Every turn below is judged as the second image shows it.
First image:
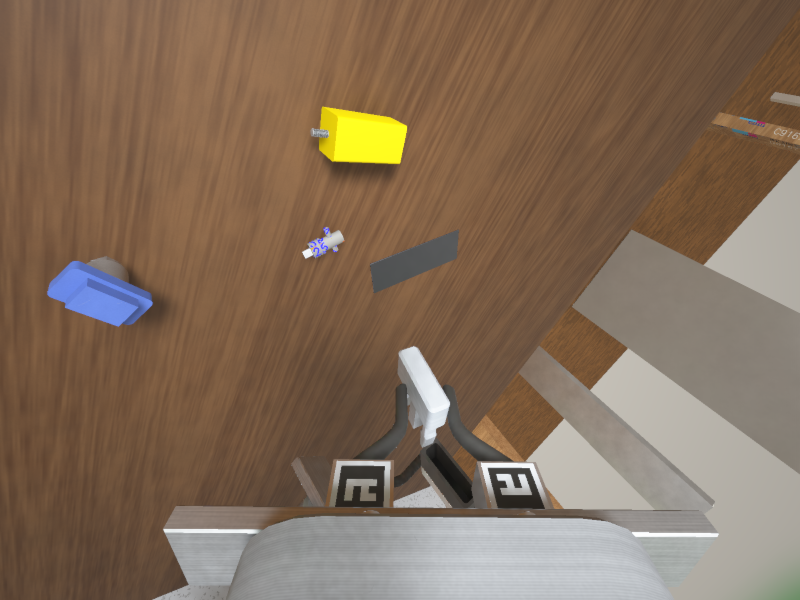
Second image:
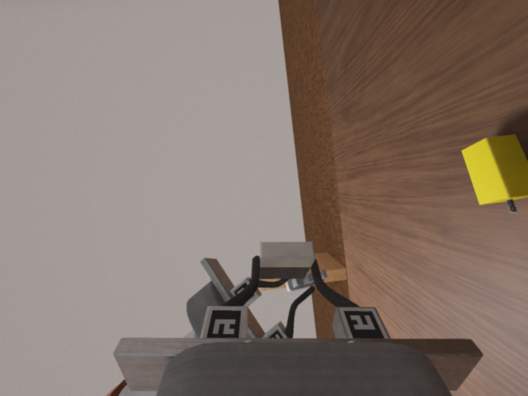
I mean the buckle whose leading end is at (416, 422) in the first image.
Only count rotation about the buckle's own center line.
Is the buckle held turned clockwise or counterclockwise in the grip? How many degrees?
Clockwise, 23.9°
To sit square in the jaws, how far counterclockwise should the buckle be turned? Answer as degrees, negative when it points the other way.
+23.9
